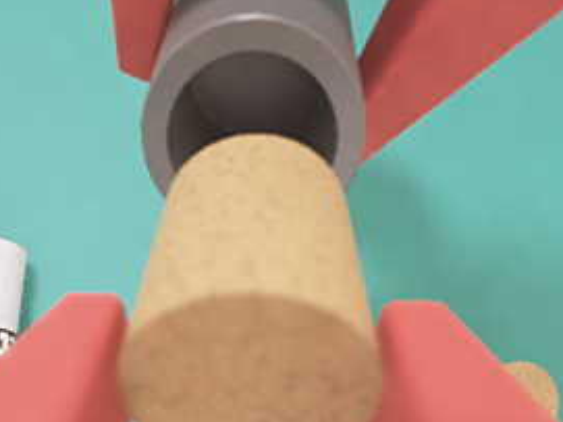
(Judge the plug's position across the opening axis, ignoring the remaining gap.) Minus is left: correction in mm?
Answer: -1.3 mm
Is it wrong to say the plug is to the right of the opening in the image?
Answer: No
